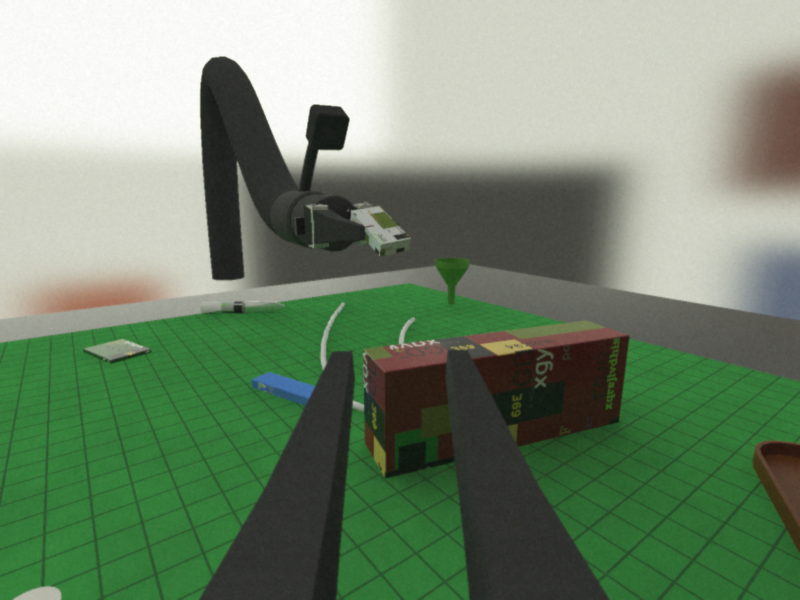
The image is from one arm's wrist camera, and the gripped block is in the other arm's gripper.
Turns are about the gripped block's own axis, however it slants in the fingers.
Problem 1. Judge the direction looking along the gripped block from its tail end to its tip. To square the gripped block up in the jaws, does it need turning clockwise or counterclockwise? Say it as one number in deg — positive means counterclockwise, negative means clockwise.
7
